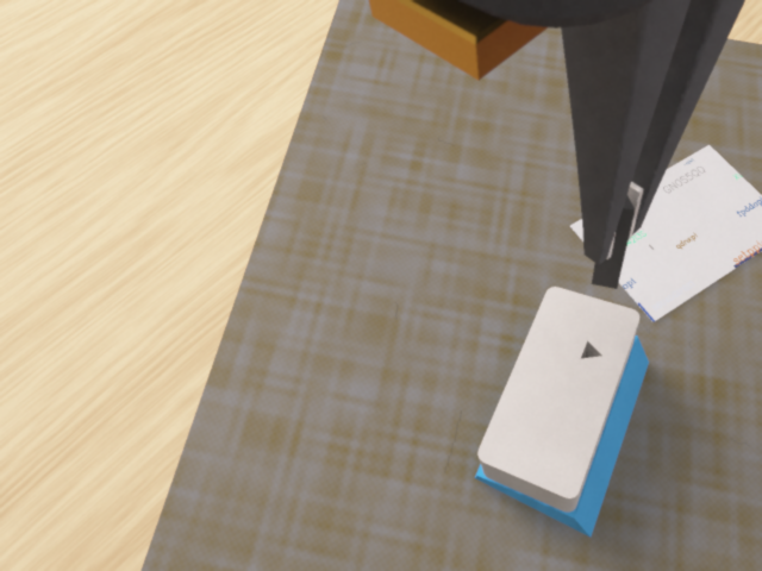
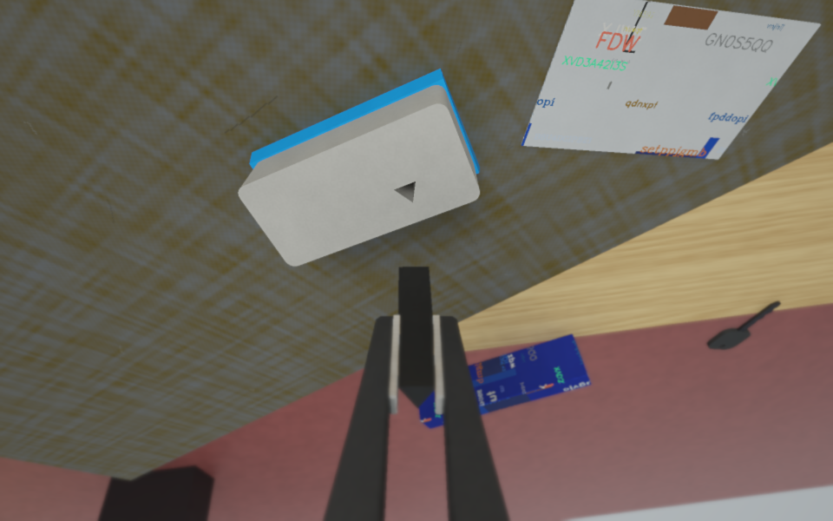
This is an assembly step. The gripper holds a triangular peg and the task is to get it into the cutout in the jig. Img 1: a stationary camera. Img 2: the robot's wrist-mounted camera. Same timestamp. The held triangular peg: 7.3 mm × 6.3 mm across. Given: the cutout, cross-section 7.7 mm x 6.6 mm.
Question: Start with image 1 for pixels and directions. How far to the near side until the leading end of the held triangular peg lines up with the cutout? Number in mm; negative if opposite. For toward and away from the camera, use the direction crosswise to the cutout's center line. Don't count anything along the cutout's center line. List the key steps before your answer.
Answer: Image 1: tip at [605, 280], cutout at [590, 351]
Image 2: tip at [413, 273], cutout at [407, 191]
Let g be the gap along the axis, d the offset away from image 1's camera, and s the offset to the right in image 1
s ≈ 1.5 mm
In image 1 it looks 21.2 mm out along the axis: 0.44 g + 0.9 d - 0.01 s = 21.2
In image 2 it looks 19.6 mm out along the axis: 0.45 g - 0.54 d + 0.71 s = 19.6
Solving: g = 43.8 mm, d = 2.2 mm
Answer: 2.2

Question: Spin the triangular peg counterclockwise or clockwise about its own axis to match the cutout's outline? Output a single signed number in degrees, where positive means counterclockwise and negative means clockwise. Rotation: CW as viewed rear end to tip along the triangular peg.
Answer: 23

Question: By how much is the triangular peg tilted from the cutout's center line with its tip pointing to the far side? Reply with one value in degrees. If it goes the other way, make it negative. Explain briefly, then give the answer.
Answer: If it were straight, the triangular peg would be seen about 32° from end-on
It's seen about 34° from end-on
Its rear end leans 34 - 32 = 2° to the far side, so its tip points to the near side
Answer: -2

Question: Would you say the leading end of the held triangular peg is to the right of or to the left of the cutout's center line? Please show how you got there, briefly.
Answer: Tip at [605, 280], cutout at [590, 351]
Gap along the axis ≈ 43.9 mm
Pushed straight in, it lands at [595, 346]
Its miss has a component of 4.5 px right
Scale that way ≈ 3.02 px/mm
Offset = 4.5 / 3.02 = 1.5 mm
Answer: Right
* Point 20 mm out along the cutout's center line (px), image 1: [593, 324]
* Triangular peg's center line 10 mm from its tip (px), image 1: [609, 261]
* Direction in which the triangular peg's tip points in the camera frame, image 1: [0.19, 0.54, 0.82]
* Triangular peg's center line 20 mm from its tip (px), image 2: [415, 331]
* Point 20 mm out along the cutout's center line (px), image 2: [405, 223]
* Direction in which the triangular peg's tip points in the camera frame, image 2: [-0.02, -0.58, 0.81]
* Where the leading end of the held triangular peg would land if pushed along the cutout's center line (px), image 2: [415, 191]

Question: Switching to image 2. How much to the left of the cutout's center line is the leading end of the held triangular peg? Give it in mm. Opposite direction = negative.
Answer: -2.7

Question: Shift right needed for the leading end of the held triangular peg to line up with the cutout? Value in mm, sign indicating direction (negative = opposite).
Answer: -2.7
